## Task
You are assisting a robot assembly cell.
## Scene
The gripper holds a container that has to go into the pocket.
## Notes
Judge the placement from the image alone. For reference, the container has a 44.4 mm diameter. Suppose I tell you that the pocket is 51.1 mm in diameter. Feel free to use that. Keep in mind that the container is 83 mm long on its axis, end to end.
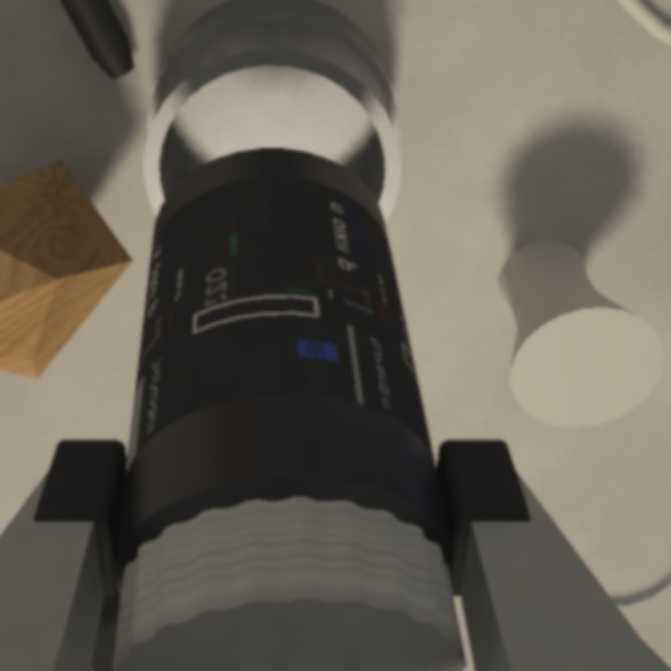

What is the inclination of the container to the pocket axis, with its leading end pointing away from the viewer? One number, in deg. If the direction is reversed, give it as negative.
-10
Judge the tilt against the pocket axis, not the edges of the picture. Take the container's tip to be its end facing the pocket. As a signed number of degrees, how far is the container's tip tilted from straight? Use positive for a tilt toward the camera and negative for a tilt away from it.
+10°
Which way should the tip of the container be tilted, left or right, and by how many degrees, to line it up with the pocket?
Right, 3 degrees
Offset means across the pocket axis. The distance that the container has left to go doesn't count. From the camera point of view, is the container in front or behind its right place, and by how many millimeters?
In front, 2 mm
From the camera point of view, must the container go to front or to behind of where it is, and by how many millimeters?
To behind, 2 mm
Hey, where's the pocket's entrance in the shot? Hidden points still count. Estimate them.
x=272, y=175
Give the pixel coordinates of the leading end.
x=269, y=237
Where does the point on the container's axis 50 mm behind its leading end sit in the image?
x=279, y=453
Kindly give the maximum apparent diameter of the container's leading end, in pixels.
209 px
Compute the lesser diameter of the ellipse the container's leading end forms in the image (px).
161 px
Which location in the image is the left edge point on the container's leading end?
x=164, y=238
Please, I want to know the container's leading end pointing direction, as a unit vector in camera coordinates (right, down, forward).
[-0.04, -0.65, 0.76]
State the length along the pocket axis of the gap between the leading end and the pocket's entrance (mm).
32 mm
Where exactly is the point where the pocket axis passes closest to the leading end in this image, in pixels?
x=270, y=246
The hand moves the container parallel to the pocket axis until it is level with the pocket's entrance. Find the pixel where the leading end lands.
x=271, y=167
